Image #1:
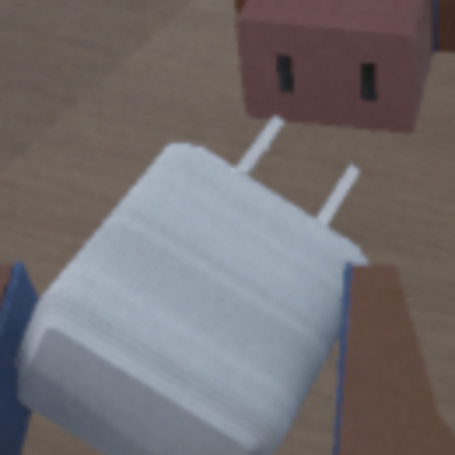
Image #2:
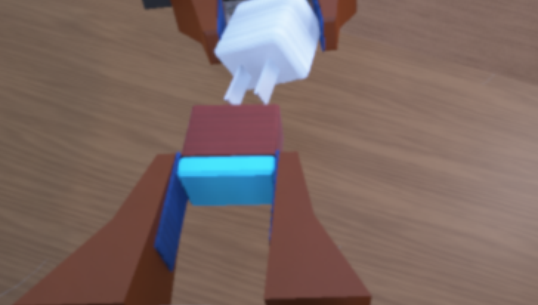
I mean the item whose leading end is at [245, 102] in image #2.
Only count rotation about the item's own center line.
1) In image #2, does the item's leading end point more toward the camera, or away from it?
Toward

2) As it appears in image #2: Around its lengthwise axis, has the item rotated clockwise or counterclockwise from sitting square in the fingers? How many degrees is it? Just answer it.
Counterclockwise, 26 degrees

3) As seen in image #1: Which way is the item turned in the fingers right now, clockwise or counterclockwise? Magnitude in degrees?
Clockwise, 26 degrees

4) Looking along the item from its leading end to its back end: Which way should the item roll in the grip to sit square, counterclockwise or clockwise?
Clockwise

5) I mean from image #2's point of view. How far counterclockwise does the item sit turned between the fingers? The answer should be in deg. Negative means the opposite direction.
26
